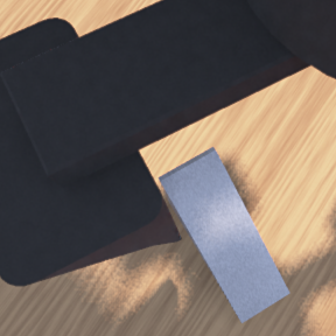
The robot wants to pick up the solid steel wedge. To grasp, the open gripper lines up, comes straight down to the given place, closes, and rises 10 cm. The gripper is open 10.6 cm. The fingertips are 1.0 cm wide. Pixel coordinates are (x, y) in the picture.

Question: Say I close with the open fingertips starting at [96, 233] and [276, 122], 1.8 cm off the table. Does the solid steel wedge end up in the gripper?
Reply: Yes
